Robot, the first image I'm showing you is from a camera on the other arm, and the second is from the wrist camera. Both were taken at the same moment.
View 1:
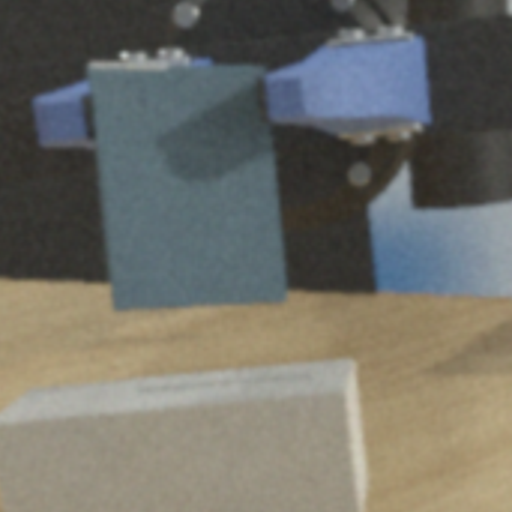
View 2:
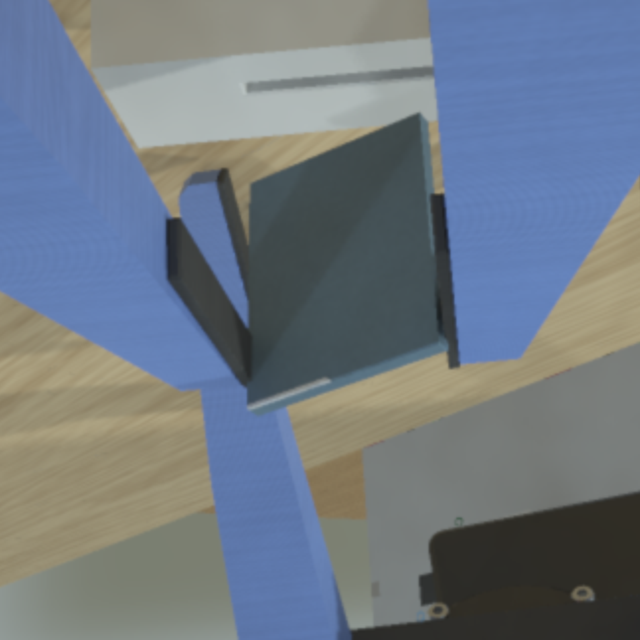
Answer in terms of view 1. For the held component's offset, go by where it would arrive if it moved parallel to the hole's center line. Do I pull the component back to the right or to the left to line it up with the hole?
right
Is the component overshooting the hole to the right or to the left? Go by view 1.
left
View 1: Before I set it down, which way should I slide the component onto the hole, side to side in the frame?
Right
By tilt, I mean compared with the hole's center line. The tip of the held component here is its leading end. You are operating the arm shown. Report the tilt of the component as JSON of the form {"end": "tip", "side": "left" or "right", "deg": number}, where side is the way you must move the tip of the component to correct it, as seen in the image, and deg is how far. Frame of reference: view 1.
{"end": "tip", "side": "right", "deg": 2}
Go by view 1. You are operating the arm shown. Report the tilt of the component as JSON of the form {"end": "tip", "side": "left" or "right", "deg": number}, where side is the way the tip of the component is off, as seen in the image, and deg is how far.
{"end": "tip", "side": "left", "deg": 2}
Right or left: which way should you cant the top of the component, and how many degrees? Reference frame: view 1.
Left, 2 degrees
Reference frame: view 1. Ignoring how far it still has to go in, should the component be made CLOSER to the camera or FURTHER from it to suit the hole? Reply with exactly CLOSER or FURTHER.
CLOSER
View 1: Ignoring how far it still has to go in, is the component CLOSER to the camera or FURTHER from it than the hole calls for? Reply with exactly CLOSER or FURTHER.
FURTHER
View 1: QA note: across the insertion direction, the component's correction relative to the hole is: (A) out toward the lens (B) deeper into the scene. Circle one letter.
A
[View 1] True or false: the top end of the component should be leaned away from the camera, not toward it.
False
